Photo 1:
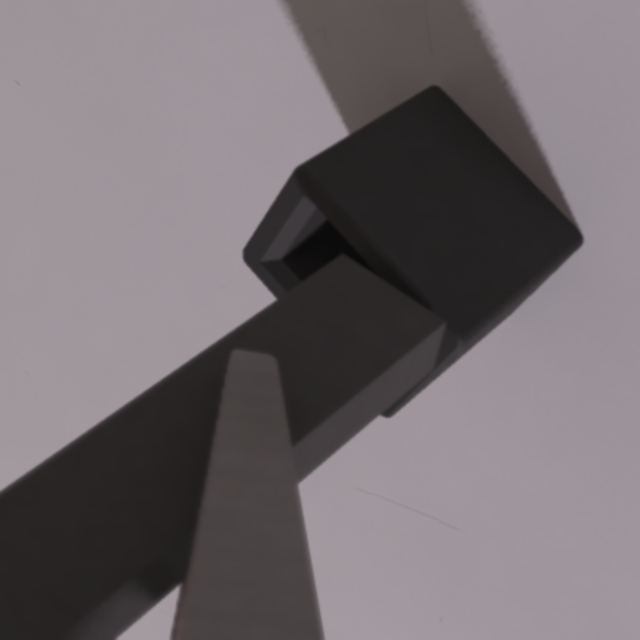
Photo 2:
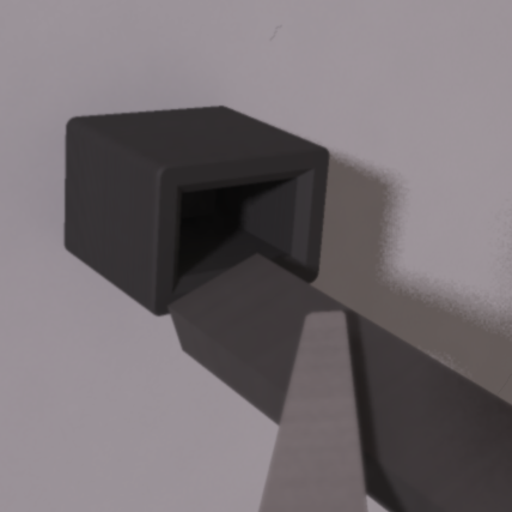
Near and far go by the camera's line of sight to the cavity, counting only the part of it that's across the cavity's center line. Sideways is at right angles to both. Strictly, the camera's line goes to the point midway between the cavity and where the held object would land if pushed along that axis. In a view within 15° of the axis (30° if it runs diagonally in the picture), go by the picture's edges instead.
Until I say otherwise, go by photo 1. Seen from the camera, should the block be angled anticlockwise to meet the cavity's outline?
No

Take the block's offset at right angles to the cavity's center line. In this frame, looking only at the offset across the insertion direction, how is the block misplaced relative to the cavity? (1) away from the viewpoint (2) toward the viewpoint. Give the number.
2

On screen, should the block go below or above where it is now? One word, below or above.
above

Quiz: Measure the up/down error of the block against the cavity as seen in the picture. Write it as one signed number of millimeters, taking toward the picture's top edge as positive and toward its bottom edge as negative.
-4.6 mm
